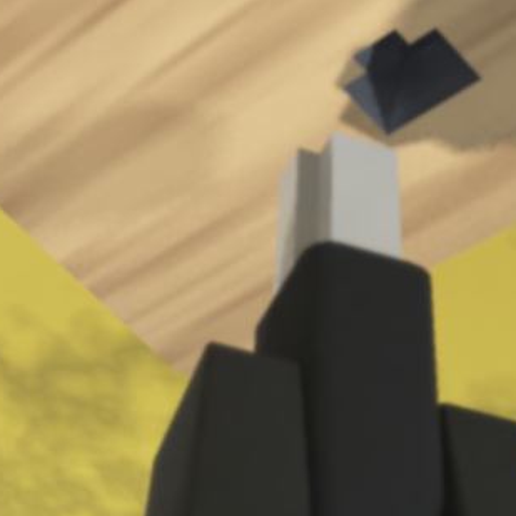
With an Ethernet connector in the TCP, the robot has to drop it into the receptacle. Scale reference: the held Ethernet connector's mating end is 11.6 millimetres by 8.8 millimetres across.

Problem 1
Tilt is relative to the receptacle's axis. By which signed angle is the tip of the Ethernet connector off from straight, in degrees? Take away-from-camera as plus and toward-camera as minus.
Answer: -8°
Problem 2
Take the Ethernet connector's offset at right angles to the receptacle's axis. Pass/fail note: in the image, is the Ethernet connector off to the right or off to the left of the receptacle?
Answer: Off to the left
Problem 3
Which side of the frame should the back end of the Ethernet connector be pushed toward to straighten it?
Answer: Left
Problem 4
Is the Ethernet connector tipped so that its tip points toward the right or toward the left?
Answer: Its tip points toward the left.
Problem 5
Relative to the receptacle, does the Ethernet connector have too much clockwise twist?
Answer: No.
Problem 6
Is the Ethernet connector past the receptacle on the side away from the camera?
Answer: Yes
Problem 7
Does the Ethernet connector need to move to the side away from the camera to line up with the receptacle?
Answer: No
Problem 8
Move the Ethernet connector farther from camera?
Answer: No
